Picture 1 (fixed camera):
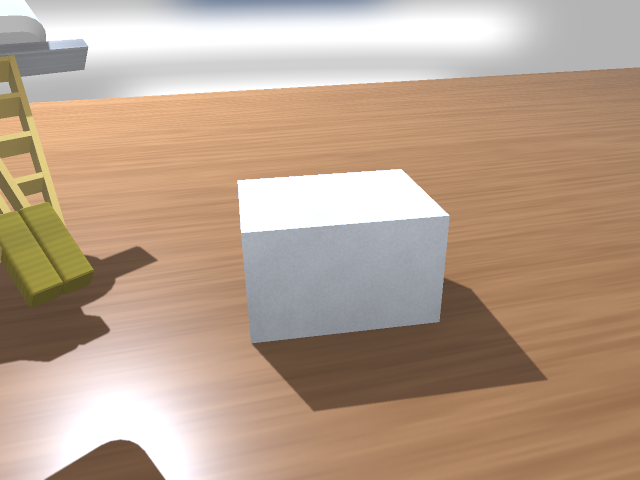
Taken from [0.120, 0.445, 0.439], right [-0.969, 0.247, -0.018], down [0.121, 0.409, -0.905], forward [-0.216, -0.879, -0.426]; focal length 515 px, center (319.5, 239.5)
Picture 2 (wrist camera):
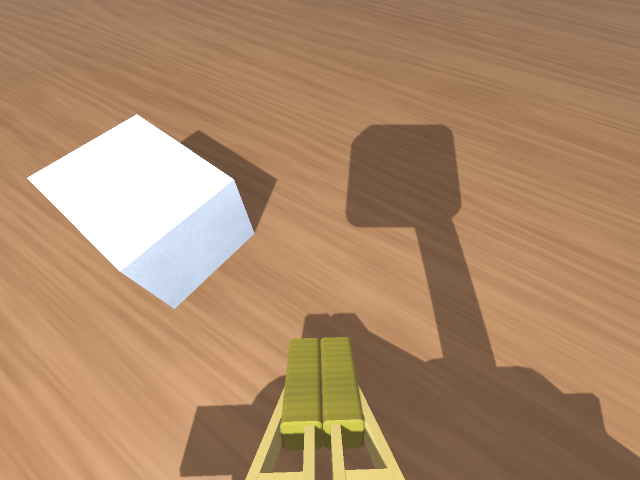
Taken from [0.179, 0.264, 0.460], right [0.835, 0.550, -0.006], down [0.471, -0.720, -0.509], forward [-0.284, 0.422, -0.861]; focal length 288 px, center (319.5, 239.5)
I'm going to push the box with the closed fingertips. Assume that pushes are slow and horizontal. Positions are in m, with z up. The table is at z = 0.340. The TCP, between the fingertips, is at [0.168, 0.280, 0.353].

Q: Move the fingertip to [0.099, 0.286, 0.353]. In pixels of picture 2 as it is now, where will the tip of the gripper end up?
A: [195, 243]

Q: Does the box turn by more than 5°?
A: No.

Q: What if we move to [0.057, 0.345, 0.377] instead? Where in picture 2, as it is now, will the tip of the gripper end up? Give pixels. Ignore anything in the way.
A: [203, 89]

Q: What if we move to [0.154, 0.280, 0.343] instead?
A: [291, 333]

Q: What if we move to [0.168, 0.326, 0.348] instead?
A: [378, 258]
